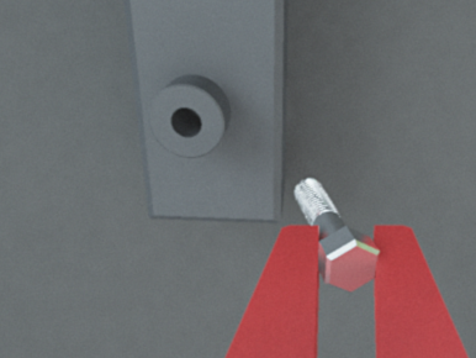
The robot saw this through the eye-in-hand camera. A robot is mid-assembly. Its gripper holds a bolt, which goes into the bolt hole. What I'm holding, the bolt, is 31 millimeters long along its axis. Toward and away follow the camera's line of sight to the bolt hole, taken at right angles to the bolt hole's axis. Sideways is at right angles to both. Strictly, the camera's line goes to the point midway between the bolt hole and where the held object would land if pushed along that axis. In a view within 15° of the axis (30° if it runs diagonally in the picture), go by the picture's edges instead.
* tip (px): [307, 191]
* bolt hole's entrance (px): [186, 122]
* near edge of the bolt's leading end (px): [312, 179]
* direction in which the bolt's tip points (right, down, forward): [-0.31, -0.52, 0.80]
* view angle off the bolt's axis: 29°
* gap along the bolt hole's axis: 9 mm
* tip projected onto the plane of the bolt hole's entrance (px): [308, 175]
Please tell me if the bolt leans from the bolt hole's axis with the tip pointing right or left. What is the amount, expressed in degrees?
left, 15°
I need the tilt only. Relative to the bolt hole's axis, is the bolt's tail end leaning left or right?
right
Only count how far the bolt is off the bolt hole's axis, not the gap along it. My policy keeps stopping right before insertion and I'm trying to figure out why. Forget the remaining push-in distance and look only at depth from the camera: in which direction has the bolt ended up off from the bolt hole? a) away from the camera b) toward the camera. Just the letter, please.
a
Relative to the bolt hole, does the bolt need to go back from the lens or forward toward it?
Forward toward the lens, 2 mm.
